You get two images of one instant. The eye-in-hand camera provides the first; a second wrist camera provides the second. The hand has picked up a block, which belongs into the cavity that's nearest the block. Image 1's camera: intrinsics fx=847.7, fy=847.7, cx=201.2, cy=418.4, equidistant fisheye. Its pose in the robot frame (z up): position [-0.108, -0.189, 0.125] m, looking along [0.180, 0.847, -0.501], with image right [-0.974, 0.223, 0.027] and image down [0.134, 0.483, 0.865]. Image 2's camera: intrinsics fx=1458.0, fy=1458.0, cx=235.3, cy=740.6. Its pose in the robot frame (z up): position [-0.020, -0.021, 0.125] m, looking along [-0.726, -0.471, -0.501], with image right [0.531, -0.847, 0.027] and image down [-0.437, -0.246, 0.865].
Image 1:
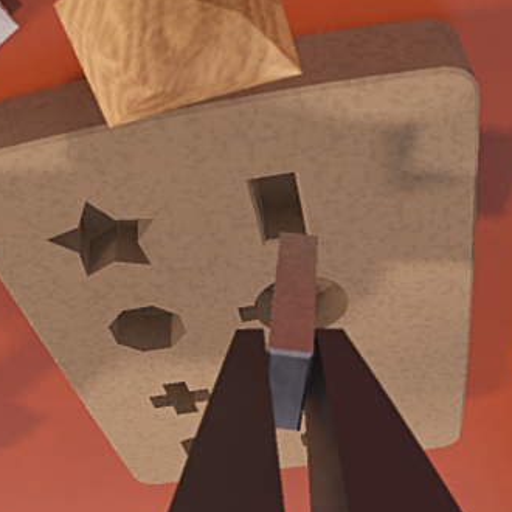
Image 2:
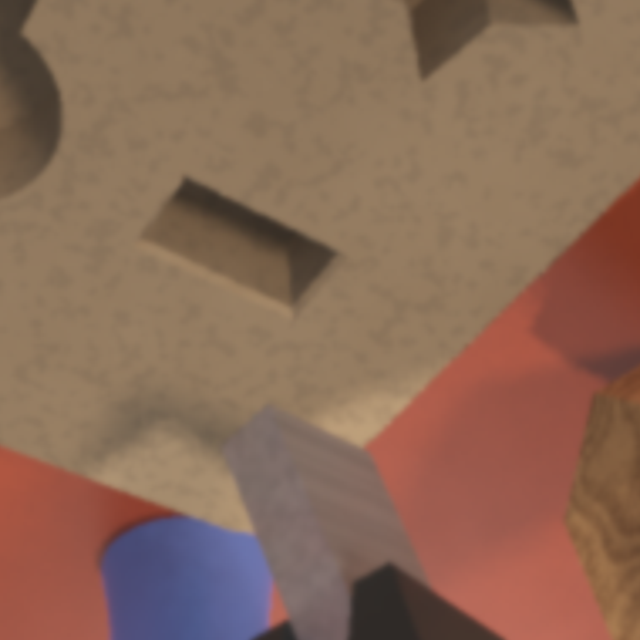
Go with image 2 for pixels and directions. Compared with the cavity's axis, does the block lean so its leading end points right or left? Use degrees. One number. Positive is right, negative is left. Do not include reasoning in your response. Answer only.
-16.3

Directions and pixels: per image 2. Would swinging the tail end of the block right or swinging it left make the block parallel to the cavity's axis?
left

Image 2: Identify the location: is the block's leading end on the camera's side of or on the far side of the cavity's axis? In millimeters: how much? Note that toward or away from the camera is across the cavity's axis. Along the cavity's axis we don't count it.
far side, 5.0 mm

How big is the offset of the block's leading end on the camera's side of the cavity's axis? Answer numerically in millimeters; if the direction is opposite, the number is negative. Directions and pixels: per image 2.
-5.0

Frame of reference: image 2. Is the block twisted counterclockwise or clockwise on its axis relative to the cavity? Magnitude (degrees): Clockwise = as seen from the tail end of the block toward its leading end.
clockwise, 14.0°

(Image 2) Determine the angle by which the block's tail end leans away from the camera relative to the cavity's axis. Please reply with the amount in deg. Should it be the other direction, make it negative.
+5.0

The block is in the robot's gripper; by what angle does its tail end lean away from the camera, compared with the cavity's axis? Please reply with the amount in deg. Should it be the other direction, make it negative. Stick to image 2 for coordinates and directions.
+5.0
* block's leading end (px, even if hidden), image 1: (294, 270)
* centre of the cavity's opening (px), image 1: (280, 210)
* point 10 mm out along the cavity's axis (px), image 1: (284, 250)
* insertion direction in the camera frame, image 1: [-0.03, -0.87, 0.50]
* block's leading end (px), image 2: (295, 445)
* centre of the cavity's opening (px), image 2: (241, 251)
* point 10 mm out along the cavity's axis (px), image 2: (244, 327)
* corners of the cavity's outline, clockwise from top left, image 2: (185, 182), (338, 258), (291, 313), (142, 243)
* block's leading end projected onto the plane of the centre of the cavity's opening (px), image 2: (286, 288)
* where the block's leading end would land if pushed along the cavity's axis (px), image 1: (283, 185)
